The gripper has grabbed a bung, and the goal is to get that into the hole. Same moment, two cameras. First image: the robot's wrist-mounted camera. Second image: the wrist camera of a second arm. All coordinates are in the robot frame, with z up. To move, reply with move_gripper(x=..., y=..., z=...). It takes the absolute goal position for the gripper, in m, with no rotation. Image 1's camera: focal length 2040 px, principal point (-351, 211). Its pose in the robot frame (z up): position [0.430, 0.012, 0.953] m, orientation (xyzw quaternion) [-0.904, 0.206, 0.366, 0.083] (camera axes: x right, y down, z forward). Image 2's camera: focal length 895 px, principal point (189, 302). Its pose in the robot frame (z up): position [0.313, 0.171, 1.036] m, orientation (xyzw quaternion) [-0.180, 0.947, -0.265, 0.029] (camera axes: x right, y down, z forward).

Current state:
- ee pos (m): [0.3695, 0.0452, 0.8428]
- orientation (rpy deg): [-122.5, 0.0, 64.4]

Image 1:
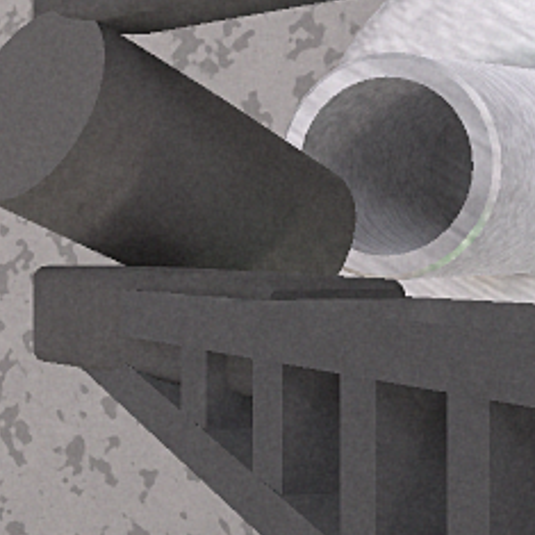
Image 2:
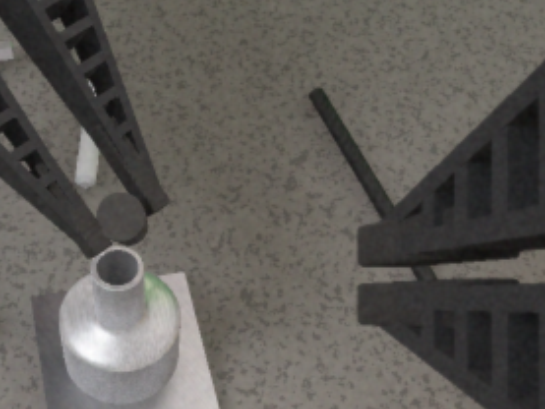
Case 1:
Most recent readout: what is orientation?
[-122.5, 0.0, 64.4]

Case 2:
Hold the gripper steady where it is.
move_gripper(x=0.3695, y=0.0452, z=0.8428)
